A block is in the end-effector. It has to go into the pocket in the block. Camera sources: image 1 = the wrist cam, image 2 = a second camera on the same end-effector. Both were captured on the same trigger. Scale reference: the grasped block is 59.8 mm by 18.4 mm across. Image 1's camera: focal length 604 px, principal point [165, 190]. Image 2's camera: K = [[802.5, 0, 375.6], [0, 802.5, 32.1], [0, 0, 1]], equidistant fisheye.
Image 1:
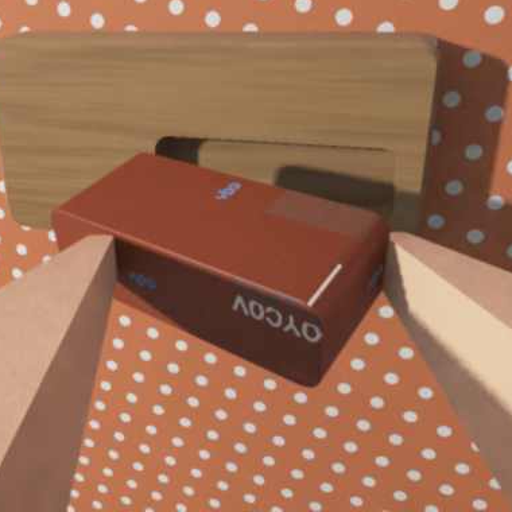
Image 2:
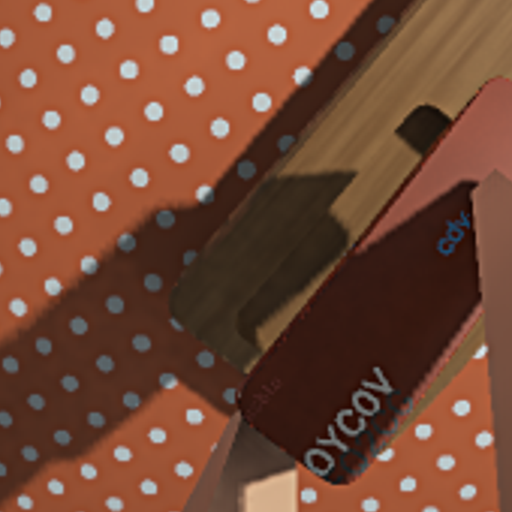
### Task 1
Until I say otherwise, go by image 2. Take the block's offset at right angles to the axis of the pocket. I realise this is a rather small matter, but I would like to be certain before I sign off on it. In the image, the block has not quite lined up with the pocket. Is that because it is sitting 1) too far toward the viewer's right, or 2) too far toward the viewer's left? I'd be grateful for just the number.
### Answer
1
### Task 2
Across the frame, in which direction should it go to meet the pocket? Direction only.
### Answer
left
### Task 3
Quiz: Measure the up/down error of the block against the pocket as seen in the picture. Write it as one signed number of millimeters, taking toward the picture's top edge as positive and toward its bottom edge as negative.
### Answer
-1.8 mm
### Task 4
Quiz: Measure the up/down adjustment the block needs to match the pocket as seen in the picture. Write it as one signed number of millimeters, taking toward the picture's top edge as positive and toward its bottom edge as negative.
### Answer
+1.8 mm
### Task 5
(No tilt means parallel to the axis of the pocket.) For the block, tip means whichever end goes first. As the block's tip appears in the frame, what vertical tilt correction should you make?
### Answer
Tip tilted up
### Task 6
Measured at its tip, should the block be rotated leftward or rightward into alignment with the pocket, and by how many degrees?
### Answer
Rightward, 6°
